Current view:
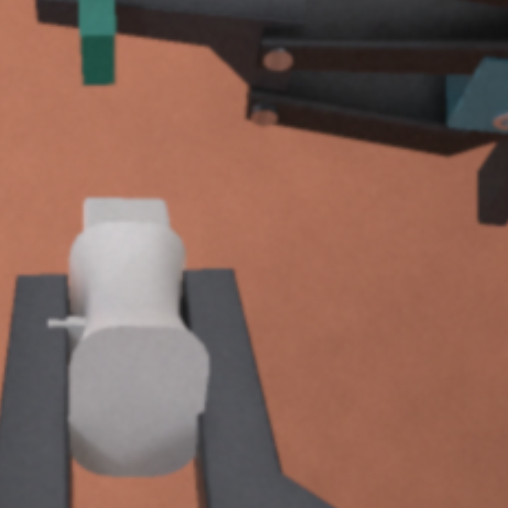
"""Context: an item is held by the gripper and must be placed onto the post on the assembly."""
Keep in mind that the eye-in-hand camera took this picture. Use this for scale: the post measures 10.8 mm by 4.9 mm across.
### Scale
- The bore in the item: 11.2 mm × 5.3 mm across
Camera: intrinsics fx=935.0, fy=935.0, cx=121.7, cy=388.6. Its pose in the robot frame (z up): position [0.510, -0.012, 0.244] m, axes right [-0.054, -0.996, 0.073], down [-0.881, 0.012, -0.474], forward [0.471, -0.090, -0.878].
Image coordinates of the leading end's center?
(122, 255)
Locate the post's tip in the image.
(98, 61)
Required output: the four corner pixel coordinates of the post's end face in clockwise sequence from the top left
(79, 35), (115, 34), (115, 84), (82, 86)
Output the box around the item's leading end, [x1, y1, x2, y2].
[81, 196, 166, 309]
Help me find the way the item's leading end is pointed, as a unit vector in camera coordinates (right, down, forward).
[-0.05, -0.59, 0.81]
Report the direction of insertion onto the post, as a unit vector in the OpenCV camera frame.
[-0.04, -0.94, 0.33]
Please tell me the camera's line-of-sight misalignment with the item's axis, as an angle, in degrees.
28 degrees
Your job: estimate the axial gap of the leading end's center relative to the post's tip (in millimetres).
30.8 mm
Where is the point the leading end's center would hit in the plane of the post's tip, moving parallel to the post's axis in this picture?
(113, 61)
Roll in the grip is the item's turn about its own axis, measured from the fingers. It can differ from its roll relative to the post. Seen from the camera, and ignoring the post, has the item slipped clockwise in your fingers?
Yes
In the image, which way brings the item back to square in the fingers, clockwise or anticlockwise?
anticlockwise
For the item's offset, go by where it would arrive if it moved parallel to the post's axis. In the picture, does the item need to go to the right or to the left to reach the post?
It needs to go to the left.
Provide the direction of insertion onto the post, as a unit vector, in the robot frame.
[0.99, 0.00, 0.16]
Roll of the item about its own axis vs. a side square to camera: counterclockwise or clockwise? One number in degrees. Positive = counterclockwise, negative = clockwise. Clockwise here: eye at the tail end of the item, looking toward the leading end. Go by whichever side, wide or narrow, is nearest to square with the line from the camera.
-8
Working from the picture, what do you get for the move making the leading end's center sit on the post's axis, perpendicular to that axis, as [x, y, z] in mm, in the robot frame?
[0.0, 2.1, -0.1]
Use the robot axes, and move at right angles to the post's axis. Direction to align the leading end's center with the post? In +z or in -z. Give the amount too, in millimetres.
-z, 0.1 mm
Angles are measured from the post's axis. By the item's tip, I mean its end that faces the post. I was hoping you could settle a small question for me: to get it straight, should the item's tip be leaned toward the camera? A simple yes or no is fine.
Yes
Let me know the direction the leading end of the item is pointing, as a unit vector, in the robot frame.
[0.90, -0.03, -0.43]
